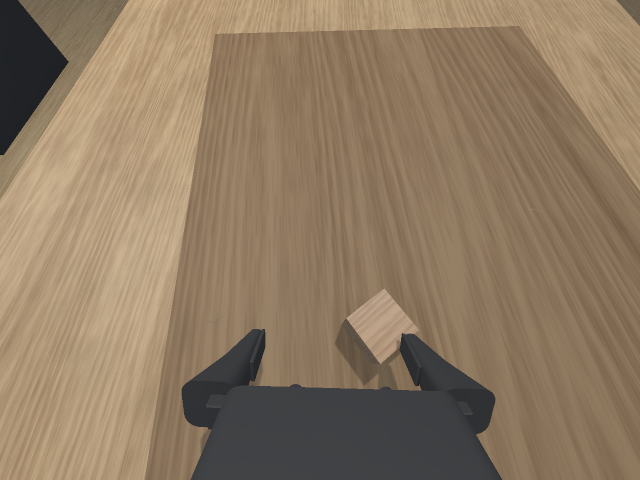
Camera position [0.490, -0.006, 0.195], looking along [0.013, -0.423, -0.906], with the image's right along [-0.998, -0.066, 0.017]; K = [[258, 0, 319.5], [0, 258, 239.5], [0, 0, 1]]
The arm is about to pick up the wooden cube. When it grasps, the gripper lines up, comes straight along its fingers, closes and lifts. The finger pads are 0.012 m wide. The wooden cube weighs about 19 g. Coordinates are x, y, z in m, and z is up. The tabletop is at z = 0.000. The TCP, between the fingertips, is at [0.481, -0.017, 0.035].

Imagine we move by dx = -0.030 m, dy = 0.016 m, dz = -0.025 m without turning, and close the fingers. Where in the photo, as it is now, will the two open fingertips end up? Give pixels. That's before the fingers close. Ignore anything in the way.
[315, 370] and [438, 374]

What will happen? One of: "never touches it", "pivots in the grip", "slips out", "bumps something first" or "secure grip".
never touches it

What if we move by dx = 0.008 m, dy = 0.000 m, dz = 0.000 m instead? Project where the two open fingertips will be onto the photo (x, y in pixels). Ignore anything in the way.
[251, 336] and [386, 340]

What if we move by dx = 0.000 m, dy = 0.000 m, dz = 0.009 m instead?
[262, 336] and [405, 340]
